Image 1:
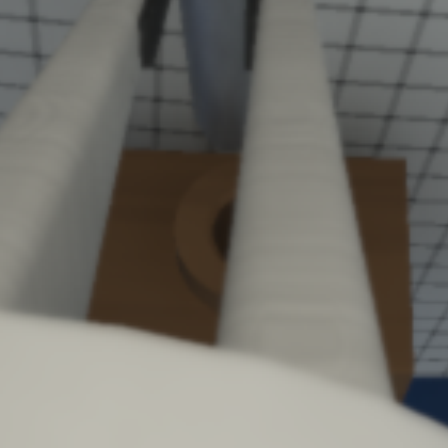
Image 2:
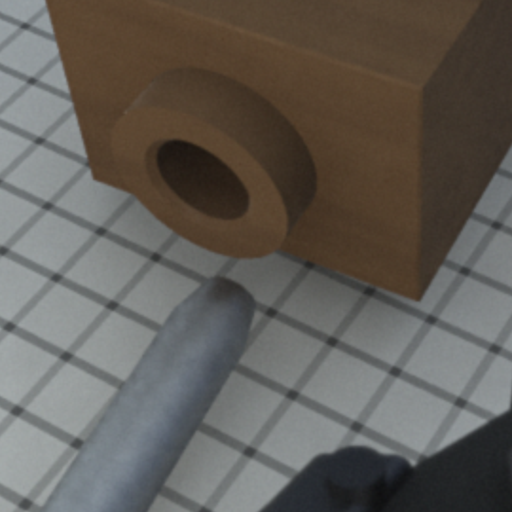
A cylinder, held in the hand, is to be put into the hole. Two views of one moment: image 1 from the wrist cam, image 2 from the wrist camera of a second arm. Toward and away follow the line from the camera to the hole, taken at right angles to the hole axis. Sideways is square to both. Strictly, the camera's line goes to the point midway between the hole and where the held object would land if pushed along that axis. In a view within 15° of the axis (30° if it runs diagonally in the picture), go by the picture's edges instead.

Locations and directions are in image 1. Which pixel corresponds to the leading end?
(229, 131)
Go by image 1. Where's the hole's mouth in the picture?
(255, 228)
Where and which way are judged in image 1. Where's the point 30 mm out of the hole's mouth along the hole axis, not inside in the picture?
(258, 141)
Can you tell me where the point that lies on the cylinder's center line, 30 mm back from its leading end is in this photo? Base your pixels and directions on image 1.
(220, 30)
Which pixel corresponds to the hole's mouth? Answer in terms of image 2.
(198, 186)
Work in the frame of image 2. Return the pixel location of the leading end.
(230, 295)
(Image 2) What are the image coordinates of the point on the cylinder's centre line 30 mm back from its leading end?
(125, 462)
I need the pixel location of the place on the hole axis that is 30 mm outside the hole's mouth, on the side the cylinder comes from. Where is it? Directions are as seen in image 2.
(72, 345)
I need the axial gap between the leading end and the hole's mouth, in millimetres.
4 mm
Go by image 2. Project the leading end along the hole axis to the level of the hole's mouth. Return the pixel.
(243, 277)
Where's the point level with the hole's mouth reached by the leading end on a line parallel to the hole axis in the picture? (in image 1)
(229, 141)
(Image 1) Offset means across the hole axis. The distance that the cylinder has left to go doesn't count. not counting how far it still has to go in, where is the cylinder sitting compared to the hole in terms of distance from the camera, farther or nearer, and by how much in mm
farther, 18 mm
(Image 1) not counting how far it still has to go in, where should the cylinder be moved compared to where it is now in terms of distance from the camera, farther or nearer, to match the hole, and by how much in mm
nearer, 18 mm
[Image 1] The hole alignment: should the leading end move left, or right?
Right
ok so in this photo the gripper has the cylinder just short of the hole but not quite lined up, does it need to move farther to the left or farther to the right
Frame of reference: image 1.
farther to the right
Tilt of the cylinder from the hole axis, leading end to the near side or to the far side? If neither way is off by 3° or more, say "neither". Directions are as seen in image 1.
neither
